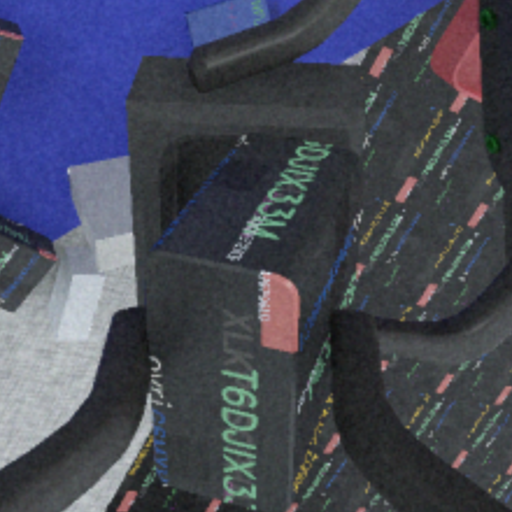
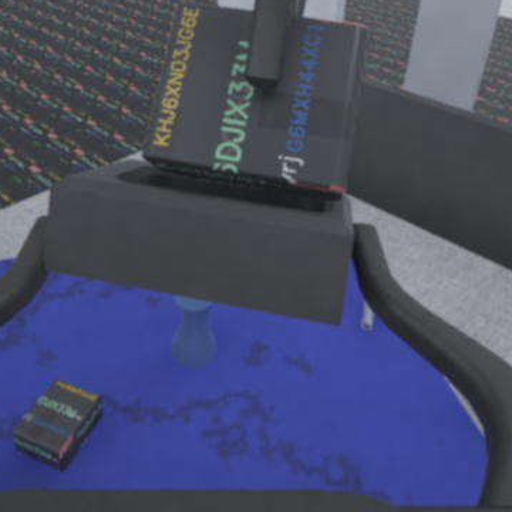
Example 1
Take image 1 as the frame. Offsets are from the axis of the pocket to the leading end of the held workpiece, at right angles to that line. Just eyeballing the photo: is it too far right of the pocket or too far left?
It's too far right.
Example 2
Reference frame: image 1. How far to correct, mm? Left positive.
10 mm
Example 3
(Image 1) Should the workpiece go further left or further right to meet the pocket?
left
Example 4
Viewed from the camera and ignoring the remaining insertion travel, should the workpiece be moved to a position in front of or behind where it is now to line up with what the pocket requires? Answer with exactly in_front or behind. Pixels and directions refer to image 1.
behind
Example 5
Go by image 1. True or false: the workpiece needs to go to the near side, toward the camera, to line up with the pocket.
False
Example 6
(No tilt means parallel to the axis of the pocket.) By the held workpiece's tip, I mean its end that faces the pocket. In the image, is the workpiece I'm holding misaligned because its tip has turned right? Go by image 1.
Yes
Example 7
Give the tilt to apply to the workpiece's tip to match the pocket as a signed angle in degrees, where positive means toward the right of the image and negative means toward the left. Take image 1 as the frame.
-17°
